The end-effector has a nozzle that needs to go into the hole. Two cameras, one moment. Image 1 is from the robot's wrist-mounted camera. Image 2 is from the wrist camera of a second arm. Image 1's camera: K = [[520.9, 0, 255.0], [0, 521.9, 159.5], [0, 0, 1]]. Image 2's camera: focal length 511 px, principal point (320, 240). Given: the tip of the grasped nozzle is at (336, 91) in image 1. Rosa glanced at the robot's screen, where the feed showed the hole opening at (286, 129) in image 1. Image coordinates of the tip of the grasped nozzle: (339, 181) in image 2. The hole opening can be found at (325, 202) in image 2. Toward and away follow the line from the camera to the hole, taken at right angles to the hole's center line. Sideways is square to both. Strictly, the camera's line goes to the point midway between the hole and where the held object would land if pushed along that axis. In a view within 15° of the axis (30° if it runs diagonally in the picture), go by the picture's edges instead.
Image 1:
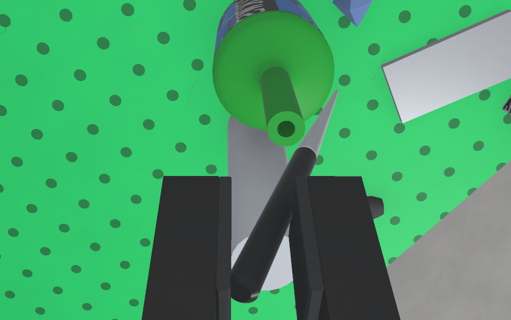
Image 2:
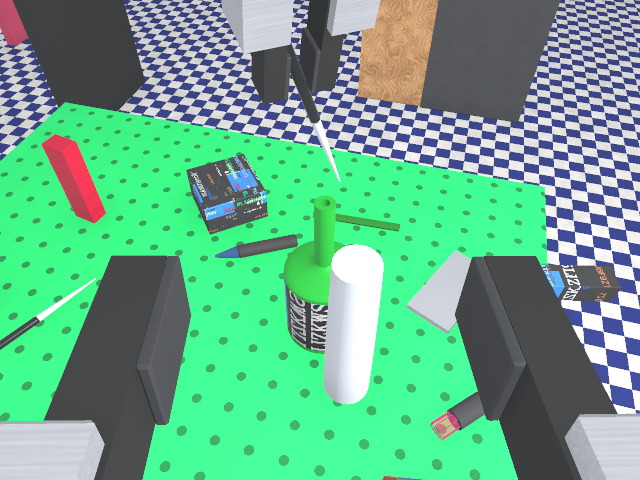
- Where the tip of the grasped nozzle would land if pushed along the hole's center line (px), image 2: (339, 181)

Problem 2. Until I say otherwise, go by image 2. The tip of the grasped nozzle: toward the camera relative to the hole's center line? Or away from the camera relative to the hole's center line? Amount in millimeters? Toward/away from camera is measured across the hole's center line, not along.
19 mm away
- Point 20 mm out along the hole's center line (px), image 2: (325, 176)

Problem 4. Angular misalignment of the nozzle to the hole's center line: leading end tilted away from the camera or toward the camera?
Away
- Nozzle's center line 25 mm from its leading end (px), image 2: (328, 153)
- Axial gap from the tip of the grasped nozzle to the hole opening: 0 mm
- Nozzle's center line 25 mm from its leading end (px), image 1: (323, 118)
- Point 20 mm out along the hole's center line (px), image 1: (292, 154)

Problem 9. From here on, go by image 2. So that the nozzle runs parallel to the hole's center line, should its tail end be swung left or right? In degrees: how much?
17° right

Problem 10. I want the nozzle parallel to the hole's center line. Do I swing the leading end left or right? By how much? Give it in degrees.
17° left
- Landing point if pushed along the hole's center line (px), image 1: (336, 90)
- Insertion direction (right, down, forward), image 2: [-0.01, 0.67, 0.74]
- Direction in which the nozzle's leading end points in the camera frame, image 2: [0.28, 0.54, 0.79]

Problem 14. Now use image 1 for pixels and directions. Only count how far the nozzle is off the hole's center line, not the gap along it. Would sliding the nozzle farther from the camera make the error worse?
No

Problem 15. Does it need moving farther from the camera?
Yes.
